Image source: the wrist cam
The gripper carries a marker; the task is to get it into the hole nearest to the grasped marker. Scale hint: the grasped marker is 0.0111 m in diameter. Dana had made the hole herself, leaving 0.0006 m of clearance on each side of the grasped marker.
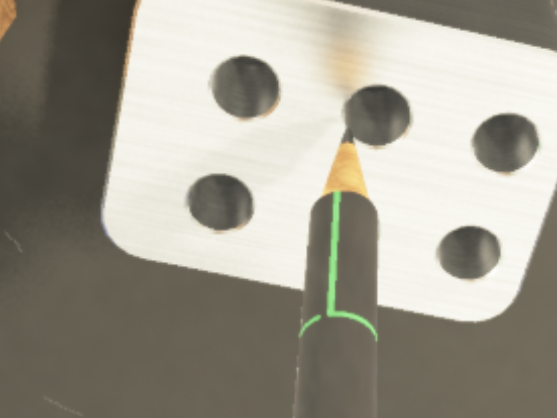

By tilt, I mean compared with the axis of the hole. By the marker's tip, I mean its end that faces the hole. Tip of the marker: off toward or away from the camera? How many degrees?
Toward, 8°
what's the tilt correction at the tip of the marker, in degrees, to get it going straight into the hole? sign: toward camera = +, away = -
-8°
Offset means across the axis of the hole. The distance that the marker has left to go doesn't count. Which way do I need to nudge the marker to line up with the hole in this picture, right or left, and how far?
Right, 5.3 mm
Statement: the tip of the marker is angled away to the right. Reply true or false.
true
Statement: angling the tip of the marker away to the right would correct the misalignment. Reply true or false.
false
